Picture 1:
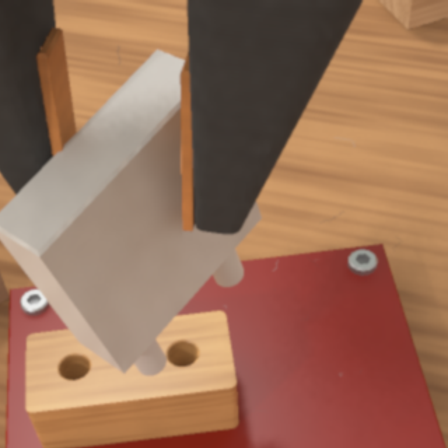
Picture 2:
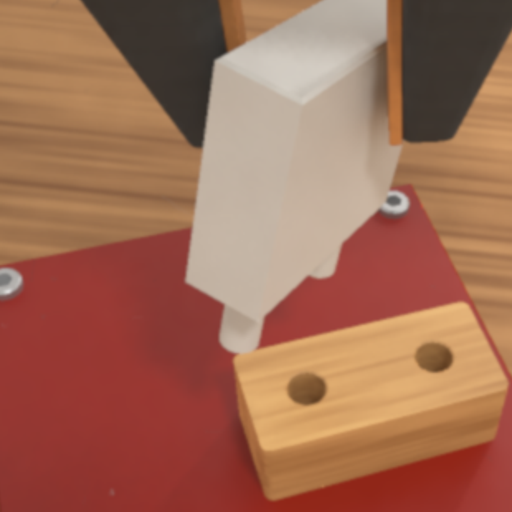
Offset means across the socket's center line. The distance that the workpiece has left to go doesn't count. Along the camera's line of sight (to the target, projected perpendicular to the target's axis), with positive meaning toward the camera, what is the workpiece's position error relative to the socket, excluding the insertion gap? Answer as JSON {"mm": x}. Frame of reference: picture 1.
{"mm": 4.7}
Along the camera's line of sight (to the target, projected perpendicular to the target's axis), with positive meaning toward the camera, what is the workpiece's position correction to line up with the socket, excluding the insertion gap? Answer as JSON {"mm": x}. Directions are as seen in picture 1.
{"mm": -4.7}
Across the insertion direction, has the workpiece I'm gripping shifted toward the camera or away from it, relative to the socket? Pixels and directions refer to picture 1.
It has shifted toward the camera.
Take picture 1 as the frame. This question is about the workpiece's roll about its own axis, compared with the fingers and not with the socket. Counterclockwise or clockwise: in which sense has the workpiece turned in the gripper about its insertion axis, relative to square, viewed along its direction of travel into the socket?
Clockwise
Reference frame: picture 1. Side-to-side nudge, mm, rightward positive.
-11.3 mm
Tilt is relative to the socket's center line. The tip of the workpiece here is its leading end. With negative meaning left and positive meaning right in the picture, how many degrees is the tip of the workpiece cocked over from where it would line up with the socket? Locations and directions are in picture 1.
13°
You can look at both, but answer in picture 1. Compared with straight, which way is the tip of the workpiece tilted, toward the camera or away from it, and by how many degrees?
Away from the camera, 3°
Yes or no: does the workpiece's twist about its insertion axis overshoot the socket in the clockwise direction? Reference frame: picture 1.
No
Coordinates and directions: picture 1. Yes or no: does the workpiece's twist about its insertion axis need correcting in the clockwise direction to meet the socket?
Yes
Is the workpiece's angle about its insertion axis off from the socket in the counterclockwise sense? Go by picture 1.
Yes.
